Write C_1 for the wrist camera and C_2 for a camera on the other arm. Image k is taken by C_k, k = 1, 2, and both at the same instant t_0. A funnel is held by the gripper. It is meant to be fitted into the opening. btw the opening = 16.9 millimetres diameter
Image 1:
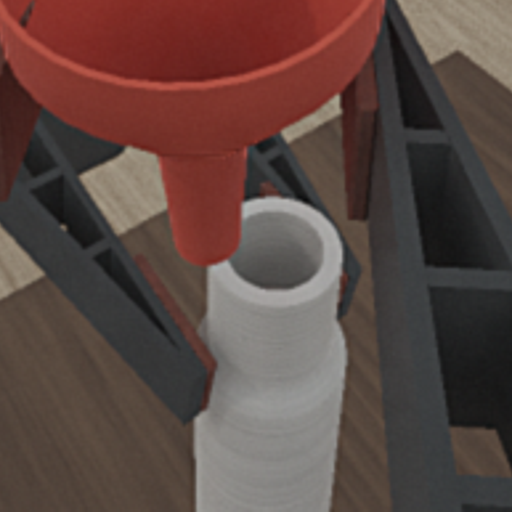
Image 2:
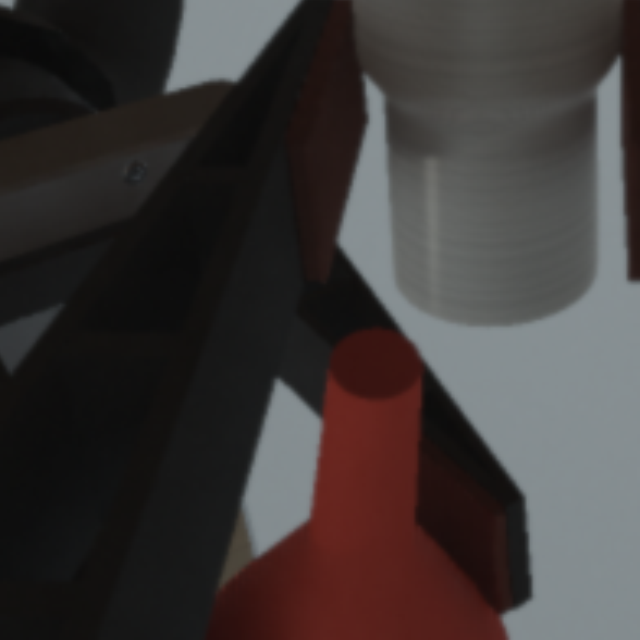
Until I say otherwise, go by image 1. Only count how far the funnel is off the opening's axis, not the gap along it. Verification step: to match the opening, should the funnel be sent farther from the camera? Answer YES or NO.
YES

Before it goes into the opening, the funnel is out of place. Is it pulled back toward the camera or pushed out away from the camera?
Pulled back

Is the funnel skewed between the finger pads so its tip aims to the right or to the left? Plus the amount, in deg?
Right, 1°

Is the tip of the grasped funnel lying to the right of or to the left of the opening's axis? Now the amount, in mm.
Left, 11.1 mm

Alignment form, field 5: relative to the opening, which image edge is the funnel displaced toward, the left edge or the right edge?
Left edge

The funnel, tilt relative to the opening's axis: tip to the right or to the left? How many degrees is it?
Right, 1°

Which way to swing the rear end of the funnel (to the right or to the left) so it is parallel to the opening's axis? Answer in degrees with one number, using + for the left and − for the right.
-1

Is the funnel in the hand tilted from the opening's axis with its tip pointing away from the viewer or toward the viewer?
Away

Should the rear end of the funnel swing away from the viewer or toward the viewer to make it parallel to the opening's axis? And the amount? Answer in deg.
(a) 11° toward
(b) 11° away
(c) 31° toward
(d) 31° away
b
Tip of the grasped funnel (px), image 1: (207,234)
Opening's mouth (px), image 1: (275,249)
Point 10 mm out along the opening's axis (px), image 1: (277,207)
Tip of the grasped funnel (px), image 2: (376,363)
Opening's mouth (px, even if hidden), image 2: (496,263)
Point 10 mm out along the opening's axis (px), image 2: (498,341)
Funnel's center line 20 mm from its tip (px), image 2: (365,487)
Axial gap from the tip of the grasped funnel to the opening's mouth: 12.8 mm
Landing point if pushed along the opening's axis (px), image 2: (370,264)
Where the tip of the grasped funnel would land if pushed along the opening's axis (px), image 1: (207,289)

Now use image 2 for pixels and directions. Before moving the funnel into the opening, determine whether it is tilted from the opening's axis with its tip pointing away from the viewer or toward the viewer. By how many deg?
Toward, 9°

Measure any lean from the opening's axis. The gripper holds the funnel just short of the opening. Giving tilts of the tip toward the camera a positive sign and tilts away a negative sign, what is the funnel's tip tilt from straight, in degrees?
+9°
